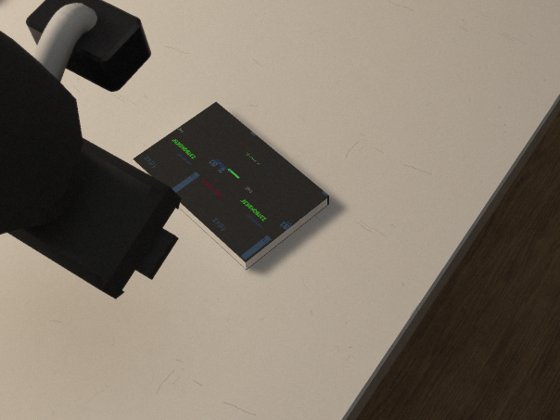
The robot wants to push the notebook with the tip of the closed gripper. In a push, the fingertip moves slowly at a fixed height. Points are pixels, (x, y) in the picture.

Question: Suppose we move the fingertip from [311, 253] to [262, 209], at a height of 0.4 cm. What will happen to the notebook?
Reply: It slides along with almost no turn.
